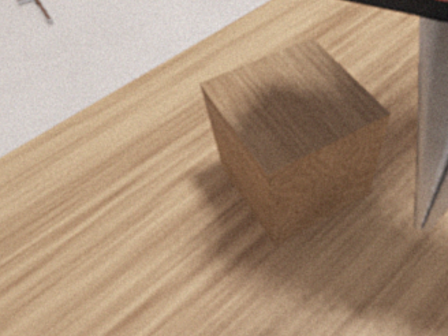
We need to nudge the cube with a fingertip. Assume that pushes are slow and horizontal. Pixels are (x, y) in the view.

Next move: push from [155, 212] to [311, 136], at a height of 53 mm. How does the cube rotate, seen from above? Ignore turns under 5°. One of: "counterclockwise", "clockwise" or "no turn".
counterclockwise
